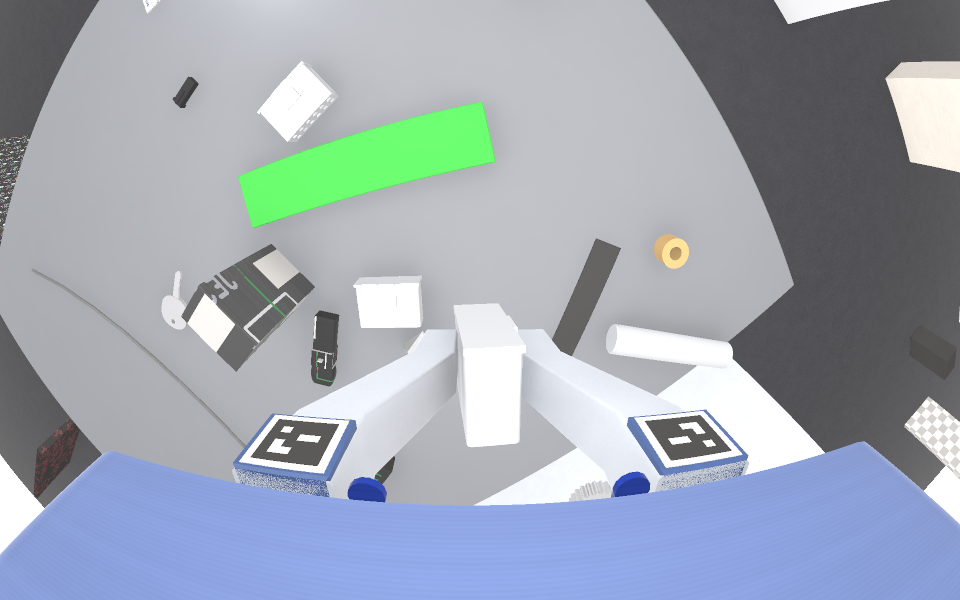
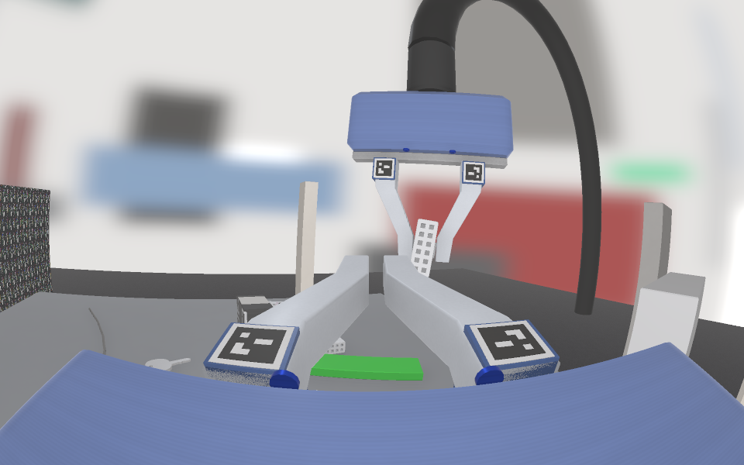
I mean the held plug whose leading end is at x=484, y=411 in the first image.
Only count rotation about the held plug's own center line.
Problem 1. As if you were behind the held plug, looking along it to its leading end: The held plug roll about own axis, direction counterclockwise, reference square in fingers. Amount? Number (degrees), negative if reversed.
6
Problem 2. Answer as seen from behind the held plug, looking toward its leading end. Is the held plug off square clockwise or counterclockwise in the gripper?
counterclockwise
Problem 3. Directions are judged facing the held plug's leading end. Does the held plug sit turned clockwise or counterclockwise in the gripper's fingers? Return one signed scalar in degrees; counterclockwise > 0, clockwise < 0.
-6
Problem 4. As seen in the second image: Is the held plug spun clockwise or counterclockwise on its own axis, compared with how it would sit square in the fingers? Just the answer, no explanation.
clockwise
